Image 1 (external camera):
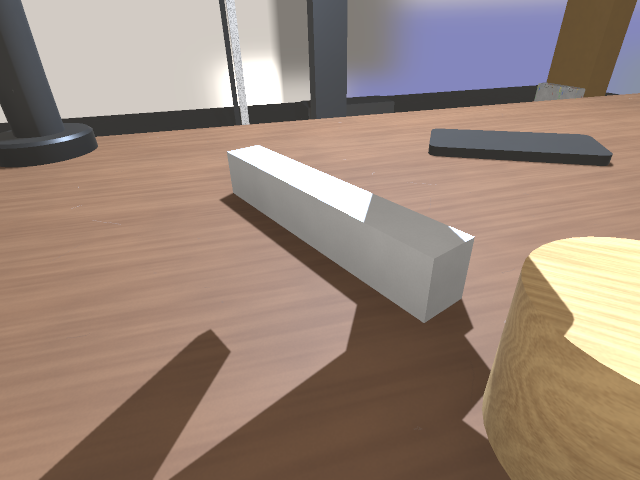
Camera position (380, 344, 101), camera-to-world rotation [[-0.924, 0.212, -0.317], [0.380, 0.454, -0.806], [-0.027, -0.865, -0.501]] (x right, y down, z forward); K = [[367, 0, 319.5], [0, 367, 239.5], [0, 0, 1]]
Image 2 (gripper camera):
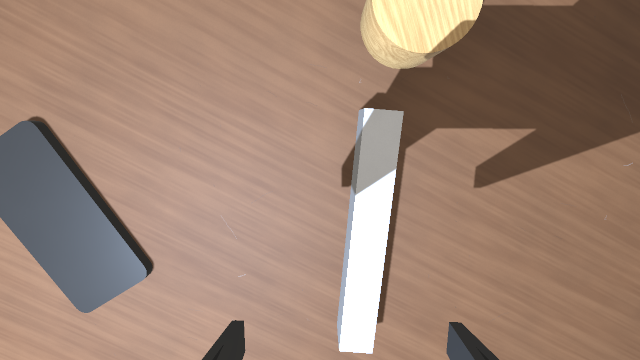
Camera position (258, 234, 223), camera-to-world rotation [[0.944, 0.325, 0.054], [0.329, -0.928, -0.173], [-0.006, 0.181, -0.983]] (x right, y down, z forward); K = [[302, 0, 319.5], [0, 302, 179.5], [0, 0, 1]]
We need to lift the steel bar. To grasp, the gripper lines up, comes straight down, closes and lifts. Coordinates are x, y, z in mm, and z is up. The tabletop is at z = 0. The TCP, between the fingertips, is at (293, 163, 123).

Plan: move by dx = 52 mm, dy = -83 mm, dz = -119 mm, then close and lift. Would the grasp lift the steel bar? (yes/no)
no

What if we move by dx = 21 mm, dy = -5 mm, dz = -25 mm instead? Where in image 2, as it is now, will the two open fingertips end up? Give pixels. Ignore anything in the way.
(298, 322) and (462, 323)

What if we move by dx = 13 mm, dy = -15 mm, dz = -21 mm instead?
(273, 339) and (441, 340)
